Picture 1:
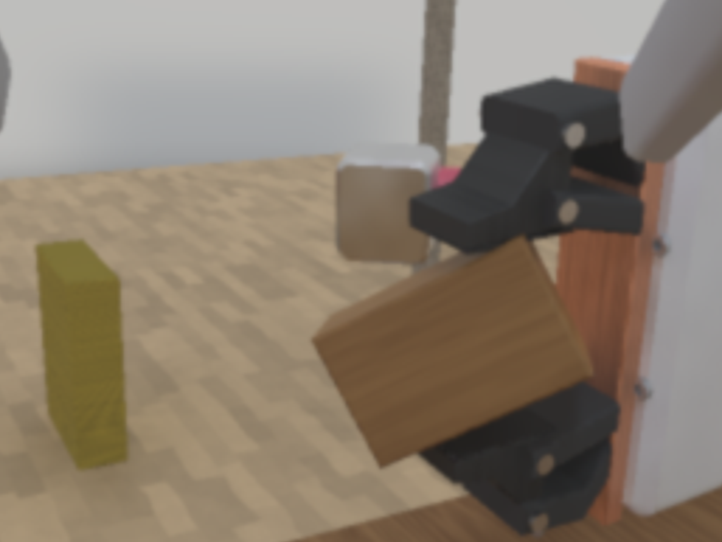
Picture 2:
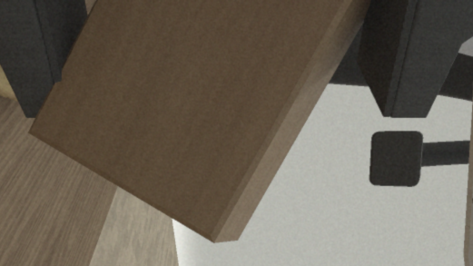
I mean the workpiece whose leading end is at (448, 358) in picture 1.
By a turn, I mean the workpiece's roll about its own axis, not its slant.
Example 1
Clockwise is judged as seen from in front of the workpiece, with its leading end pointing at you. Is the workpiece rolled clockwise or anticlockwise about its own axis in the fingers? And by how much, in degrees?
30.1° anticlockwise
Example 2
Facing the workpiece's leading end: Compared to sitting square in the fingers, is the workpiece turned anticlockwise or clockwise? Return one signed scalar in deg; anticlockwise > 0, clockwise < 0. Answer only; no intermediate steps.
30.1
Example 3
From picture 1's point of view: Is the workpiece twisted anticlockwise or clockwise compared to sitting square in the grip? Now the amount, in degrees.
30.1° anticlockwise
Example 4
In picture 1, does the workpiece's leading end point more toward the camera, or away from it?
Toward
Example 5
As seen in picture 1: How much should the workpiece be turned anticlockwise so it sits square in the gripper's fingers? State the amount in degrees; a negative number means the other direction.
-30.1
